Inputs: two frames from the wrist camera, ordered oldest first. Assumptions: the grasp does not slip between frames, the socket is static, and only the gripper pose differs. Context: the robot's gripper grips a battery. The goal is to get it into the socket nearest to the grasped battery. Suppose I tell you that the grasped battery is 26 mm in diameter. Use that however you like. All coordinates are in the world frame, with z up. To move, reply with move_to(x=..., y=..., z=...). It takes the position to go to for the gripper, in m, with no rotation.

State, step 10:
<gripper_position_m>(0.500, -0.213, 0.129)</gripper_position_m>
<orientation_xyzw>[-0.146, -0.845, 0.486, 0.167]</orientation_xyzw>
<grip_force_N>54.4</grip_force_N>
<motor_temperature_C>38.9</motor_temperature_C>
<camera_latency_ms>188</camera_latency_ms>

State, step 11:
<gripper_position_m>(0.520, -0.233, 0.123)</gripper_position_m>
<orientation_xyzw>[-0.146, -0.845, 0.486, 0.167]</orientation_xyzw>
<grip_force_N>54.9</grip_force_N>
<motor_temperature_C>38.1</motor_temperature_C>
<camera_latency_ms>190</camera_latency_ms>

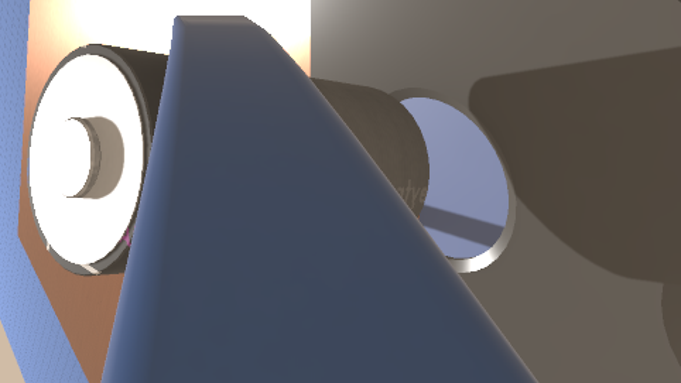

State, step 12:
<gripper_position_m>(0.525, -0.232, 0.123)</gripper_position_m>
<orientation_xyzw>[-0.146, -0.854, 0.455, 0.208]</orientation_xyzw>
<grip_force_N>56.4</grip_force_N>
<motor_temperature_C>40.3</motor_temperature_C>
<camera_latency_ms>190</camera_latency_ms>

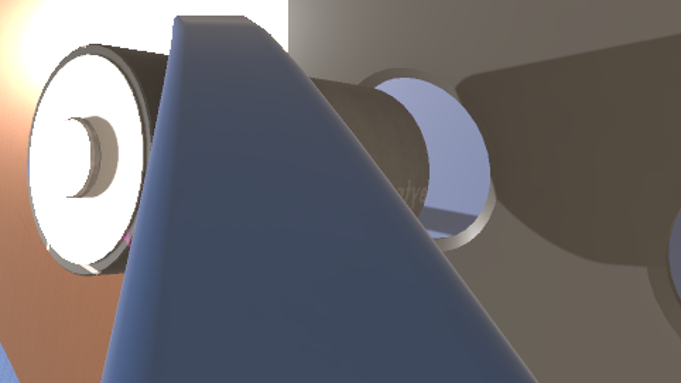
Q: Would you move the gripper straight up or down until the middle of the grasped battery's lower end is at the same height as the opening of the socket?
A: move_to(x=0.525, y=-0.232, z=0.111)
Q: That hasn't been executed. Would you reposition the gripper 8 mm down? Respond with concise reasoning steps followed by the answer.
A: Now at (0.525, -0.232, 0.123)
Move by (0.000, 0.000, -0.008)
x: 0.525 + 0.000 = 0.525
y: -0.232 + 0.000 = -0.232
z: 0.123 - 0.008 = 0.115
So: move_to(x=0.525, y=-0.232, z=0.115)
